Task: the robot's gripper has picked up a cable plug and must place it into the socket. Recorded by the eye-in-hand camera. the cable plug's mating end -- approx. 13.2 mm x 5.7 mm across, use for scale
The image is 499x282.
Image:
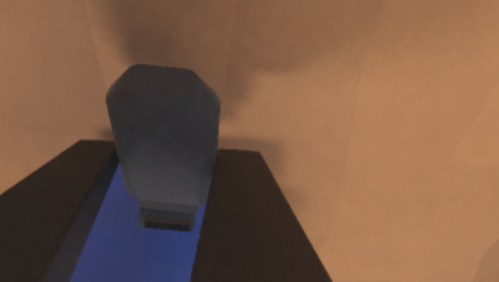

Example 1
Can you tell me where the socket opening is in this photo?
(166, 218)
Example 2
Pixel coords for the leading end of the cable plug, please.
(170, 199)
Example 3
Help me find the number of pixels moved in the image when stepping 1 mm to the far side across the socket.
3.7
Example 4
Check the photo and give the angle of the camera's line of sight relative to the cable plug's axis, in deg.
24
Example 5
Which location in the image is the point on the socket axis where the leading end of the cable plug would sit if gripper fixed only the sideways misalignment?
(162, 203)
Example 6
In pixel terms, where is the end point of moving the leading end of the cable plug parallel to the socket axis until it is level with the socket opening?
(173, 214)
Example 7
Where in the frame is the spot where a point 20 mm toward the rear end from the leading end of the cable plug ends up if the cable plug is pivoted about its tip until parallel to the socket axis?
(160, 150)
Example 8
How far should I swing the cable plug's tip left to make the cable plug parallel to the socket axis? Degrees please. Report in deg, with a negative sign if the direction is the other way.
-3
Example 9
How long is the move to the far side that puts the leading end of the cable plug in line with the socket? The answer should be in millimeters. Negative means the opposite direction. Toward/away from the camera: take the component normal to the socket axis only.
-0.6
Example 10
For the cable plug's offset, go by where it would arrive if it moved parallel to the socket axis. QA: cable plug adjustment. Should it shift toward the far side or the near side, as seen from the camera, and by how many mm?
Near side, 0.6 mm
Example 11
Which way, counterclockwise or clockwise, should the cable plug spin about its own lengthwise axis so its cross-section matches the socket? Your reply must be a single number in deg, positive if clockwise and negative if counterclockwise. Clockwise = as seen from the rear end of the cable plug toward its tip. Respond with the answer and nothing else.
0
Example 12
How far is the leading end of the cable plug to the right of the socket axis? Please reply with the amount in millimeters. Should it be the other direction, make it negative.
2.0
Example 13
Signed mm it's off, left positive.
-2.0 mm
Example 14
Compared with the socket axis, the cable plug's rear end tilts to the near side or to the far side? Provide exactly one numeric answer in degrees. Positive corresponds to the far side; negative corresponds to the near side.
-6
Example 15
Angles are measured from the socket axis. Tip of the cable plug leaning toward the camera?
No
